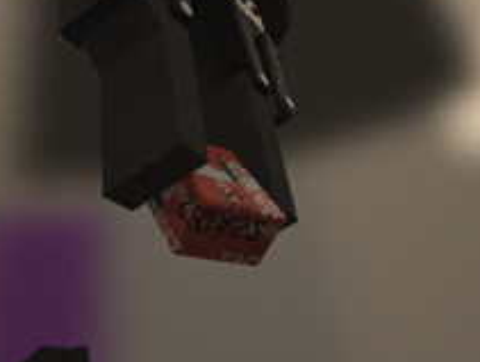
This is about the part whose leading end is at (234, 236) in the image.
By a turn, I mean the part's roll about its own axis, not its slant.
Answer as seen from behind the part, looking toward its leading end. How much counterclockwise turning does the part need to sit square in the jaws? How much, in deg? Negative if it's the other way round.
14.5

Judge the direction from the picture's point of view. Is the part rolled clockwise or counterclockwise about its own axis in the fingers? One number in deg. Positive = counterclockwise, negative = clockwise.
14.5

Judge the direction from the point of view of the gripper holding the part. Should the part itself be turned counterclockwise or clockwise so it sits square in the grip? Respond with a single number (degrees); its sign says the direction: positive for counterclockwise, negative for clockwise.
14.5
